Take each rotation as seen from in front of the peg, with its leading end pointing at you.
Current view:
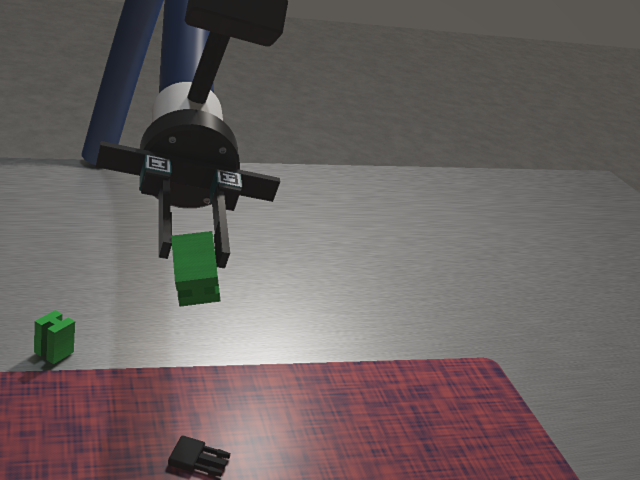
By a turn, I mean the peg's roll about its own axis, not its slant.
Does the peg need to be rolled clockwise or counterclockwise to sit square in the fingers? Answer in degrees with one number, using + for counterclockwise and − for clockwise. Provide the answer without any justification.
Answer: -19
